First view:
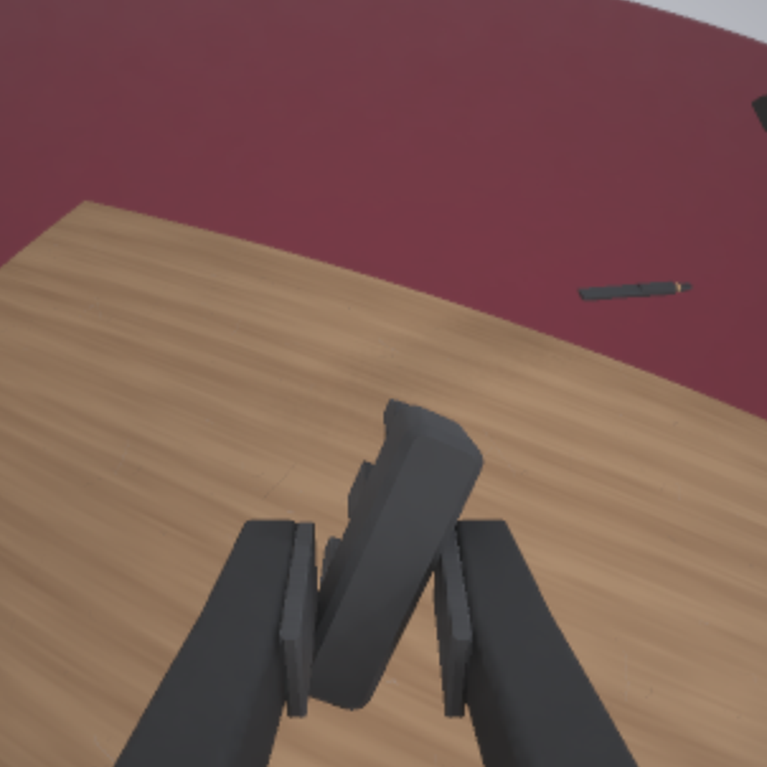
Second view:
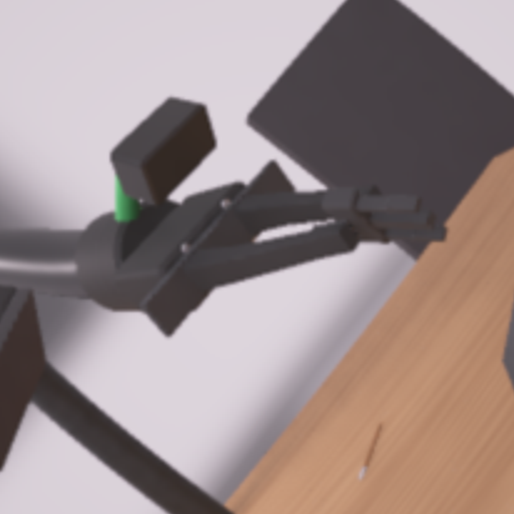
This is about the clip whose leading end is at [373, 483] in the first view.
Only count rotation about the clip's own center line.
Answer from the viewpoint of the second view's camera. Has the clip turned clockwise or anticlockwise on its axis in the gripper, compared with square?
Anticlockwise

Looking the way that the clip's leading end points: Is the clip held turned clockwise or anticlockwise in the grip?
Clockwise

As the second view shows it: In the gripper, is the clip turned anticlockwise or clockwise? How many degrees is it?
Anticlockwise, 23°
